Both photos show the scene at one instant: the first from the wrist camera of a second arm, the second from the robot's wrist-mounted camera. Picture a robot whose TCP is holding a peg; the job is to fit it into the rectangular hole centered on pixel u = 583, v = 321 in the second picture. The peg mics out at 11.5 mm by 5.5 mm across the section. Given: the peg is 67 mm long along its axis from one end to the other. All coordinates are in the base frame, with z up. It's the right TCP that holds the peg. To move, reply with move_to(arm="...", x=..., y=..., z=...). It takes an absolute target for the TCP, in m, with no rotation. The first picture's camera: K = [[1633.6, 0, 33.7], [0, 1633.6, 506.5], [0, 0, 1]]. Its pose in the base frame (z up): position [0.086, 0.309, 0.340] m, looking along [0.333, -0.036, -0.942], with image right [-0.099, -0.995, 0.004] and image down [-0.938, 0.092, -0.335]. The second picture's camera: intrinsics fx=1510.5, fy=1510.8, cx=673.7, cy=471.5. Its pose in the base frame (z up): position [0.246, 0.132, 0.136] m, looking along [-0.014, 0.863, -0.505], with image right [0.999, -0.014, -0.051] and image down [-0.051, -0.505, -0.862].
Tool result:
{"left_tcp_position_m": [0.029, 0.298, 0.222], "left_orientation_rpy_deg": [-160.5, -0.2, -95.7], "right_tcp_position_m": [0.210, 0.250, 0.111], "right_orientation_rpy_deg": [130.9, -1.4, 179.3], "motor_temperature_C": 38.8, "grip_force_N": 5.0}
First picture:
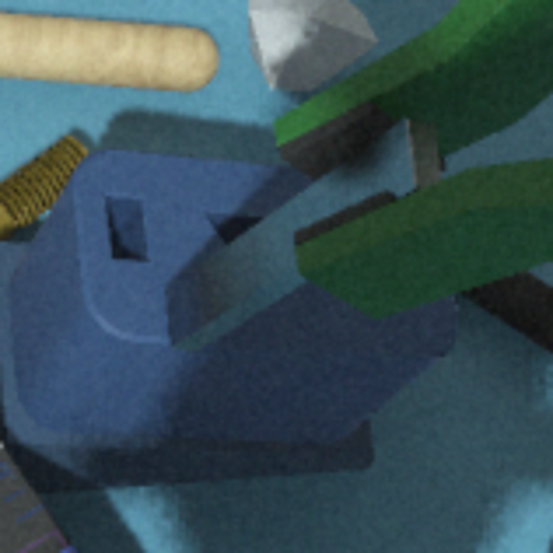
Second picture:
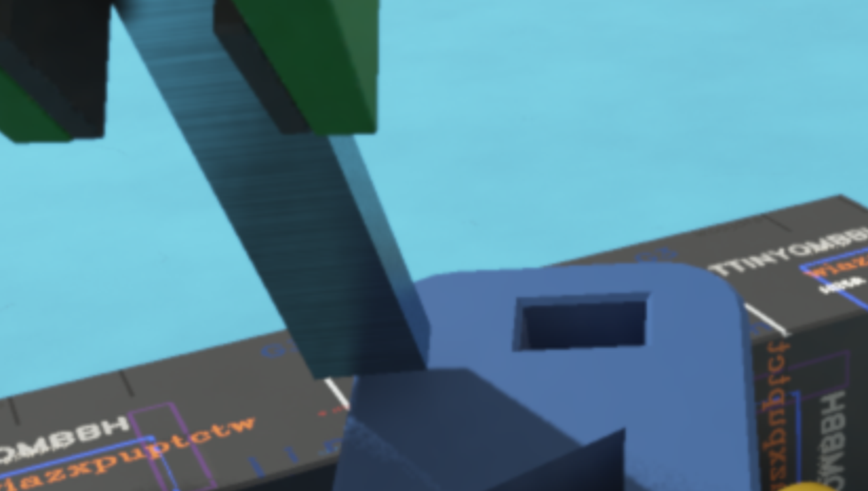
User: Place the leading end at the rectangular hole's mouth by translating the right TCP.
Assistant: move_to(arm="right", x=0.231, y=0.257, z=0.110)

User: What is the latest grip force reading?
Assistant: 5.0 N

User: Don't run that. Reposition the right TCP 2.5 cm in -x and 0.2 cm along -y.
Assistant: move_to(arm="right", x=0.185, y=0.248, z=0.111)
